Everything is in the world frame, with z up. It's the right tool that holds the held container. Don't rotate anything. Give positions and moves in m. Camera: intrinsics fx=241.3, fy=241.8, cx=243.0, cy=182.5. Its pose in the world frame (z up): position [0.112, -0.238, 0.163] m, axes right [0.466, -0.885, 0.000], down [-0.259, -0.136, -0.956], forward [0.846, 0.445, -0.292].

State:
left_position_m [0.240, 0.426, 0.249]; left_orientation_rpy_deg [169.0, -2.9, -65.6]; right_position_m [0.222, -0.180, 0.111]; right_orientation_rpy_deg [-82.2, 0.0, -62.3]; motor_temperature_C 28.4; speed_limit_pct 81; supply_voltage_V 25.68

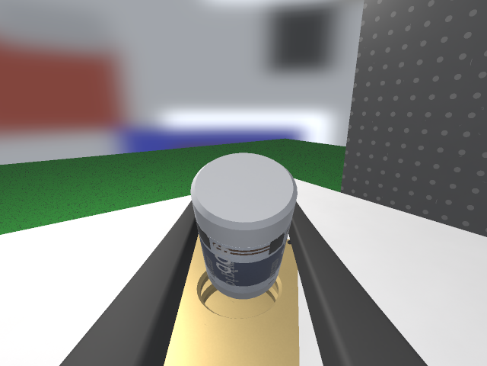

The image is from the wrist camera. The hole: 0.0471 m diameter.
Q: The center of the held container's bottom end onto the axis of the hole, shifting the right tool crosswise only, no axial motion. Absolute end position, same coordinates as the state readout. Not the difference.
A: [0.216, -0.181, 0.111]

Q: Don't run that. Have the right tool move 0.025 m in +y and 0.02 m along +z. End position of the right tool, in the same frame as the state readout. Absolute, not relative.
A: [0.222, -0.155, 0.131]
